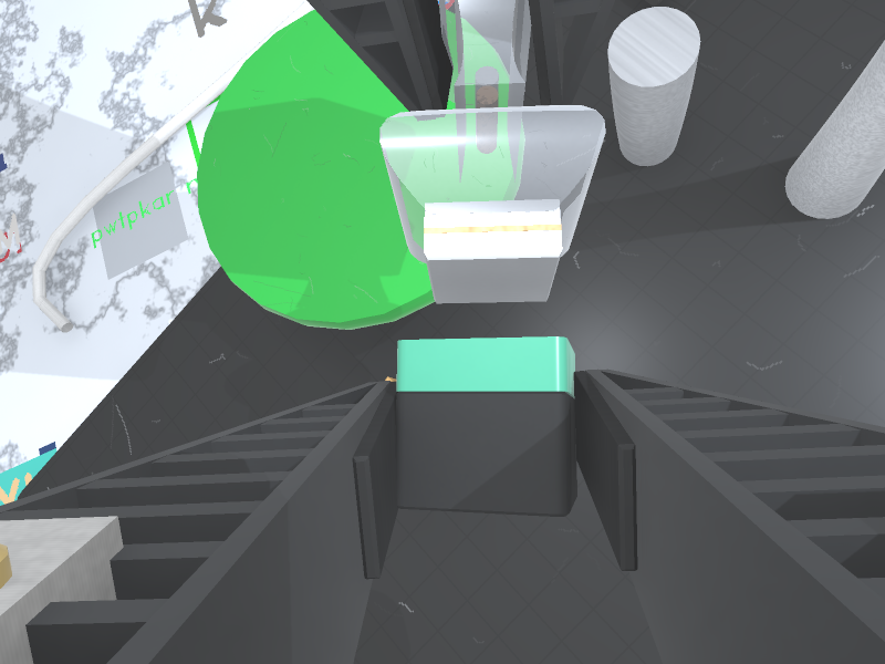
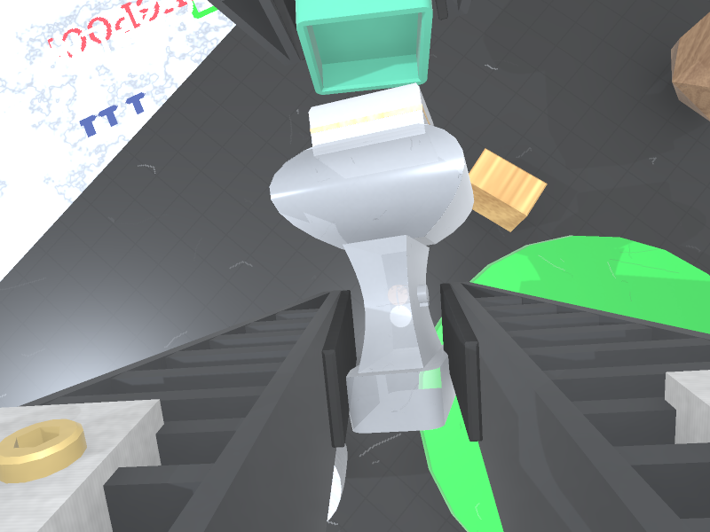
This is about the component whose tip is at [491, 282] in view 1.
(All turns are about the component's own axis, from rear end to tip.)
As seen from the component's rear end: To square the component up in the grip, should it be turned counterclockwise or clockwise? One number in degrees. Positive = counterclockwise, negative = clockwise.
-11
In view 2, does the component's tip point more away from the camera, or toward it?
away
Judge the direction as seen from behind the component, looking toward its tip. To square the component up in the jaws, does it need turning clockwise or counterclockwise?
clockwise
